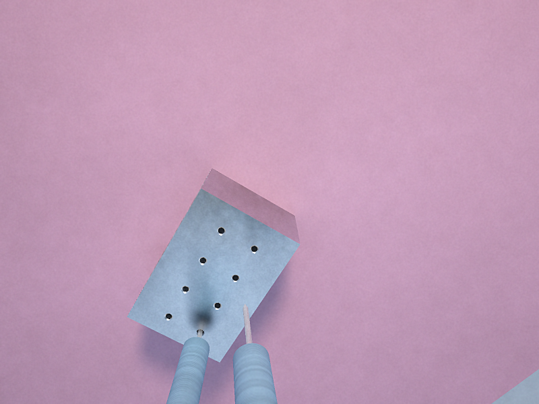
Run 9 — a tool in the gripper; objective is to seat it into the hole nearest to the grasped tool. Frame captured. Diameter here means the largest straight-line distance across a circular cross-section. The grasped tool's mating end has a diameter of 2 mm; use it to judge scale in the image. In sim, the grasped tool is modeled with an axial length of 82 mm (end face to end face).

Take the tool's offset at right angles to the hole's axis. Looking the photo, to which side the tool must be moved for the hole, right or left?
Left

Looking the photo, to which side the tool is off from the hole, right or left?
Right

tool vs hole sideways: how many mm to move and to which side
5 mm, left

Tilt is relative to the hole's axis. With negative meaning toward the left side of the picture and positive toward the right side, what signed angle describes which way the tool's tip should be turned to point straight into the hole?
+6°

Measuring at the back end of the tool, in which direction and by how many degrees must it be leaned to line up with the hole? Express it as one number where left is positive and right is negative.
+6°

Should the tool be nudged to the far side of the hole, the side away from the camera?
Yes

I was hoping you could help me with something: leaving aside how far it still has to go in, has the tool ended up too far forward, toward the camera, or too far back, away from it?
forward
